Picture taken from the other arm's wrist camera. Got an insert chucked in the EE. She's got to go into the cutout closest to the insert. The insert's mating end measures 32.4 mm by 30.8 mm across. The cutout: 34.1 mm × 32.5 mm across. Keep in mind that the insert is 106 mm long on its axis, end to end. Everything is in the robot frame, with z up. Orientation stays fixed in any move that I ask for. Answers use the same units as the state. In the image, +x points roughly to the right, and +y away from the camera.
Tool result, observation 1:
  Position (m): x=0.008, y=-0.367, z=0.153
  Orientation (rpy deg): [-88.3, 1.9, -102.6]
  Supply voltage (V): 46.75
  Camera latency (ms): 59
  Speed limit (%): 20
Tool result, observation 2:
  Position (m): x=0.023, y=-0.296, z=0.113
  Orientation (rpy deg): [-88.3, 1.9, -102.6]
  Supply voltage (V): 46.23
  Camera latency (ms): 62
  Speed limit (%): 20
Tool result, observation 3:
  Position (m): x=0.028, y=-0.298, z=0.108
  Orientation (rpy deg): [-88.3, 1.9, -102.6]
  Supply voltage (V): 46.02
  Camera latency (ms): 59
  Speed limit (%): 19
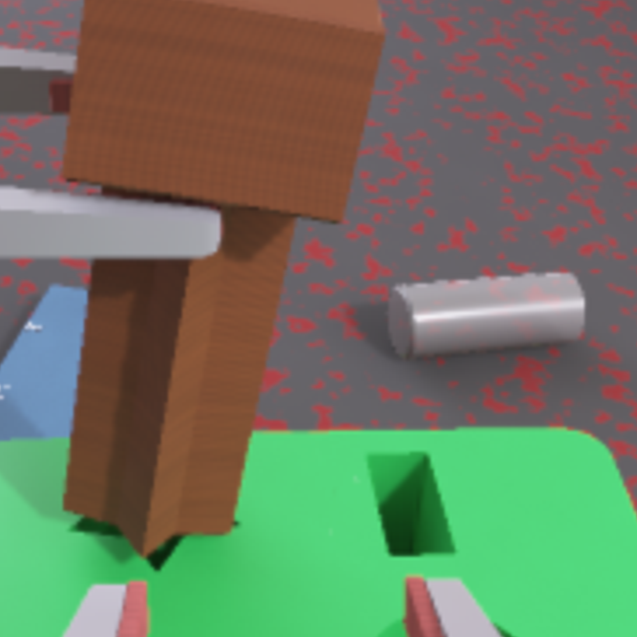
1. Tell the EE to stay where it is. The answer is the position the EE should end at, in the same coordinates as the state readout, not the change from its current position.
x=0.028, y=-0.298, z=0.108

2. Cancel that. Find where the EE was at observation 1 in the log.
x=0.008, y=-0.367, z=0.153

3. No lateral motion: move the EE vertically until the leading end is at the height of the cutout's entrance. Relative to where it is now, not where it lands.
x=0.000, y=0.000, z=-0.003
